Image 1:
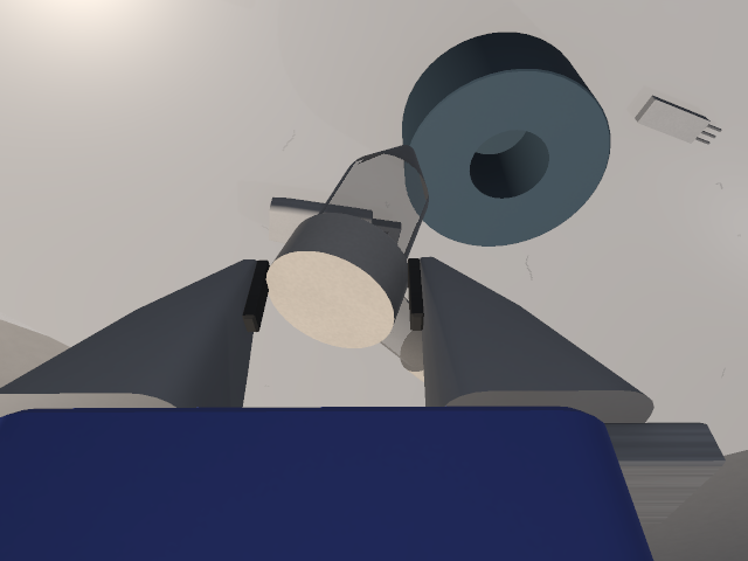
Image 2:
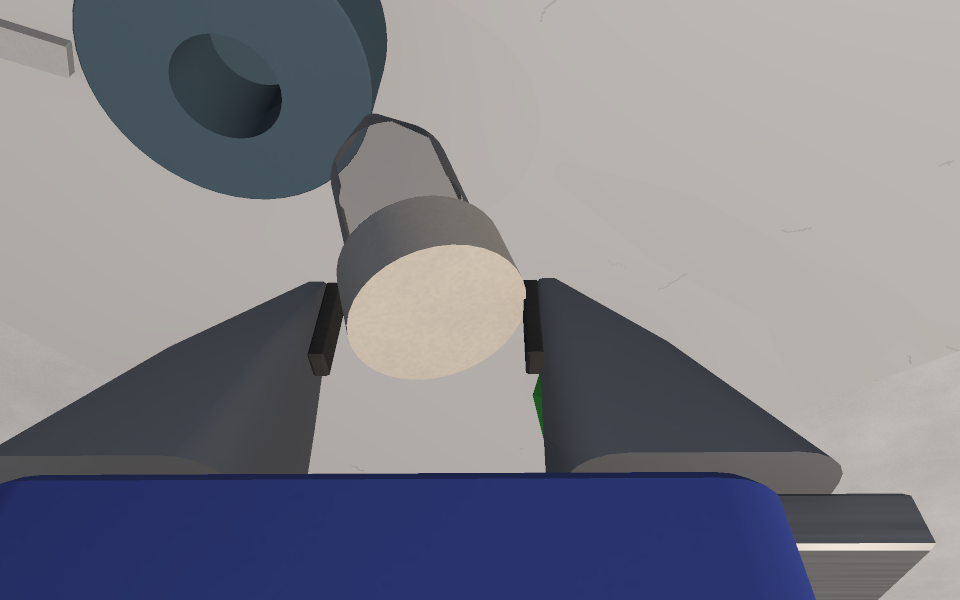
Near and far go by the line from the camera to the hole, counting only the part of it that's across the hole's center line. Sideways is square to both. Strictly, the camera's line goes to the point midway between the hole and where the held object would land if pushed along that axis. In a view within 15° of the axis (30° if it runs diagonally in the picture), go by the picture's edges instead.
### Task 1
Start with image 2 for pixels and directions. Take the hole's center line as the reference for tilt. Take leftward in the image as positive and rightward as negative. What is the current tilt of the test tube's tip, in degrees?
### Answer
14°
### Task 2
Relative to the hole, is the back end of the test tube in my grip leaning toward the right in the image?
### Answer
Yes
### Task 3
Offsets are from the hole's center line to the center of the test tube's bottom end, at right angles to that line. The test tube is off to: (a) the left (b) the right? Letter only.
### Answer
b
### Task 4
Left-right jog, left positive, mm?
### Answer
30 mm
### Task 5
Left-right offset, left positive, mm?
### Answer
-30 mm
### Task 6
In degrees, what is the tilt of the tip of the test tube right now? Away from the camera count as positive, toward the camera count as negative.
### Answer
+9°
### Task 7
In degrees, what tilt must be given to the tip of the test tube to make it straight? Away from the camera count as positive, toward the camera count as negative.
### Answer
-9°
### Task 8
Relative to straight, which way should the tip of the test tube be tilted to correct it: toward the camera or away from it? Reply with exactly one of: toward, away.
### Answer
toward
